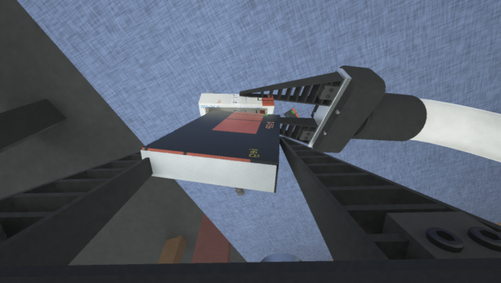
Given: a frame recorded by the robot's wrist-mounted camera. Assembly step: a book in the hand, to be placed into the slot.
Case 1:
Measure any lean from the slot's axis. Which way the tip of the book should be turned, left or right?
It should be turned to the left.
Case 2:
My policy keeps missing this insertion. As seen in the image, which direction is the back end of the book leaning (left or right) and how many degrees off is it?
Left, 12 degrees
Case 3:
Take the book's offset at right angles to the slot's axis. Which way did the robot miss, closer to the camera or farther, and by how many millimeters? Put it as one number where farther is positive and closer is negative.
-9.4 mm
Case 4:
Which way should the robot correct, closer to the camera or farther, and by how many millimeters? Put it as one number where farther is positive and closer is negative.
+9.4 mm
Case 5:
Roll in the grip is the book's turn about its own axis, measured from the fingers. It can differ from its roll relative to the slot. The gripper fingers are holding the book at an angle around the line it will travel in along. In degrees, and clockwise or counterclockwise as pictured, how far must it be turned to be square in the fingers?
4 degrees, counterclockwise
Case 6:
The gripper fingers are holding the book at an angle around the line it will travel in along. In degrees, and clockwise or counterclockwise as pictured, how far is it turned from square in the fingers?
4 degrees, clockwise
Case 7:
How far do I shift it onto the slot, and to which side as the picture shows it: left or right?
9.7 mm to the left
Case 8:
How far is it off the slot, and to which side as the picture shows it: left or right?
9.7 mm to the right
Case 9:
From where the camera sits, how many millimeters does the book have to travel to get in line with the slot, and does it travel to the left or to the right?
9.7 mm, to the left
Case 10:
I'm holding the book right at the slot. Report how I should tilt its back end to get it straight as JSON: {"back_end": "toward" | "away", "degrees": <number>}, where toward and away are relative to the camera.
{"back_end": "away", "degrees": 26}
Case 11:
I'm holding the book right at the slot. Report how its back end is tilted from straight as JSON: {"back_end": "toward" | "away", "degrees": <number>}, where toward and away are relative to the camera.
{"back_end": "toward", "degrees": 26}
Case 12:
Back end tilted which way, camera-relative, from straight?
Toward the camera.
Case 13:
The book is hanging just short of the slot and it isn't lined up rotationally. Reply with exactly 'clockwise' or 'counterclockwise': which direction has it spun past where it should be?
counterclockwise
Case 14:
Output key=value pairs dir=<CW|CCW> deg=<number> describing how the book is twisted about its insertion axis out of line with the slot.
dir=CCW deg=2
